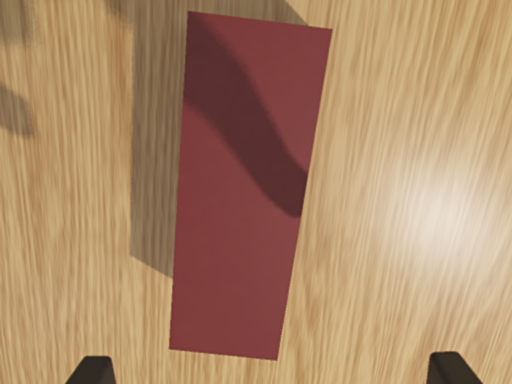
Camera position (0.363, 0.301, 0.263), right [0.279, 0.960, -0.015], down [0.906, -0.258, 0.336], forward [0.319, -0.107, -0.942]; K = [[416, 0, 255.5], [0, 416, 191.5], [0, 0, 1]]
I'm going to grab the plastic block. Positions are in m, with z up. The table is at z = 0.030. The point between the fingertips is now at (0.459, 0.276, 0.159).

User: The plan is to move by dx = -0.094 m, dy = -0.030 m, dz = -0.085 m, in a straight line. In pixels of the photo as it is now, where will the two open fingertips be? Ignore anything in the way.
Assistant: (36, 89) and (255, 83)

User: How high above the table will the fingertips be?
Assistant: 0.044 m

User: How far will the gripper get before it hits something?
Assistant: About 0.109 m

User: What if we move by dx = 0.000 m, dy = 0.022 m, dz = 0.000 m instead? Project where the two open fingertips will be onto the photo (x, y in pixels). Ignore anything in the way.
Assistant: (181, 365) and (499, 361)

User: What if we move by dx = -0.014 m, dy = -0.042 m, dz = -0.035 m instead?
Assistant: (33, 307) and (280, 303)
